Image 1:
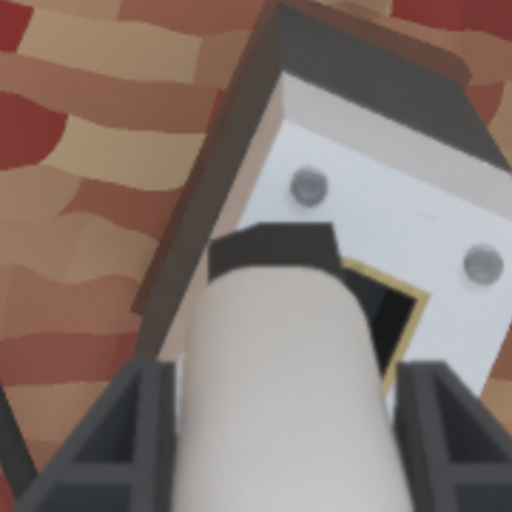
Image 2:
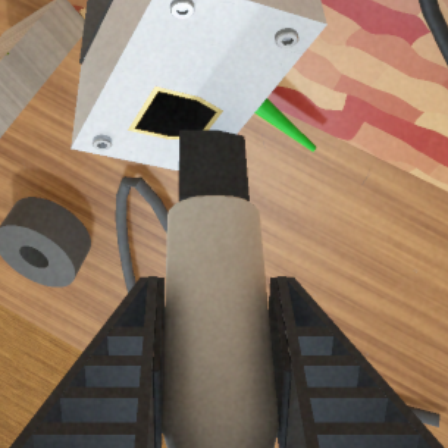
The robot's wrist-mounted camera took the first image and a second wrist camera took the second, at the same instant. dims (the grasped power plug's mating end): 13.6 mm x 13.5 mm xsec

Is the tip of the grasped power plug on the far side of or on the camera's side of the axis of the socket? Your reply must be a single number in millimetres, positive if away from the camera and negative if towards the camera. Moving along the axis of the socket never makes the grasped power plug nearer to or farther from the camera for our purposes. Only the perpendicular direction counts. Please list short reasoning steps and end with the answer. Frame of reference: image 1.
Image 1: tip at (270, 283), socket at (335, 329)
Image 2: tip at (211, 148), socket at (177, 117)
Let g be the gap along the axis, d the offset away from image 1's camera, and s the offset to the right in image 1
s ≈ -6.8 mm
In image 1 it looks -5.3 mm out along the axis: 0.39 g + 0.92 d + 0.05 s = -5.3
In image 2 it looks 6.6 mm out along the axis: 0.81 g - 0.58 d + 0.04 s = 6.6
Solving: g = 3.5 mm, d = -6.9 mm
Answer: -6.9
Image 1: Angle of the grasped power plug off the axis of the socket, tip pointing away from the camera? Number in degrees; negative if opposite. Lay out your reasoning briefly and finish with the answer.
If it were straight, the grasped power plug would be seen about 21° from end-on
It's seen about 22° from end-on
Its back end leans 22 - 21 = 1° away from the camera, so its tip points towards the camera
Answer: -1
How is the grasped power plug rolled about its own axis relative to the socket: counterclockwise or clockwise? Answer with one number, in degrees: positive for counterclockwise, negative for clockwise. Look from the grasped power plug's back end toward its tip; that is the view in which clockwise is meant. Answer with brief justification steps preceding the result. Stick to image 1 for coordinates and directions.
Across its tip, its midline runs from (208, 283) to (333, 283)
Matched to the socket, that would run from (213, 258) to (327, 308)
So it's rolled about 24° counterclockwise
Answer: 24
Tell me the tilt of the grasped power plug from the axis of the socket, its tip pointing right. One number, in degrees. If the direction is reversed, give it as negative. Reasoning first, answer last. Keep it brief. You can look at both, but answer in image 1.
Tip at (270, 283)
30 mm back along its center line: (282, 423)
If it were straight, that would be at (271, 418)
The difference has a component of 11.0 px right
At about 11.55 px/mm, that's 11.0 / 11.55 = 1.0 mm
Its back end leans asin(1.0 / 30) = 2° that way, so its tip points left
Answer: -2
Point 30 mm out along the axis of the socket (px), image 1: (352, 473)
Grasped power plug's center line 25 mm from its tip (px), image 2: (215, 265)
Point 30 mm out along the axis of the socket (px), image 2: (180, 259)
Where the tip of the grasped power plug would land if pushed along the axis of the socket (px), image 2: (210, 134)
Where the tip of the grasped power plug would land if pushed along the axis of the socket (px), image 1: (270, 271)
